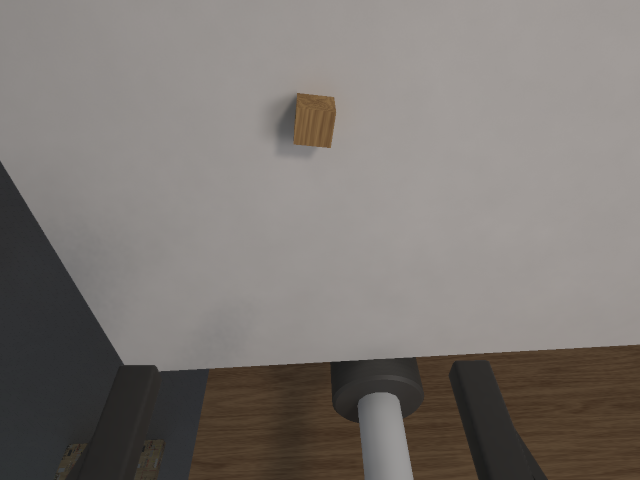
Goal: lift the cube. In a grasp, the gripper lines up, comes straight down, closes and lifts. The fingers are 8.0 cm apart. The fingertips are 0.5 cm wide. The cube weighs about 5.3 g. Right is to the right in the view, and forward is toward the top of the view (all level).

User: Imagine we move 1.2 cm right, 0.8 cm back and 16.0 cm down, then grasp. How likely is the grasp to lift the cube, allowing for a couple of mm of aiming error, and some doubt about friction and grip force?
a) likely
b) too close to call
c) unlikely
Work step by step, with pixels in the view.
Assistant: Open fingertips: (256, 132) and (395, 132)
Their height above the table: 0.7 cm
Way in: clear.
The fingers overlap it by 1.4 cm from their tips.
Width at the pads: 2.0 cm
Once gripped, the pads press on it head-on.
Weight: about 5.3 g
Center of mass: (314, 120), 0.9 cm horizontally from the middle of where it's gripped
The pads can hold that.
Answer: a
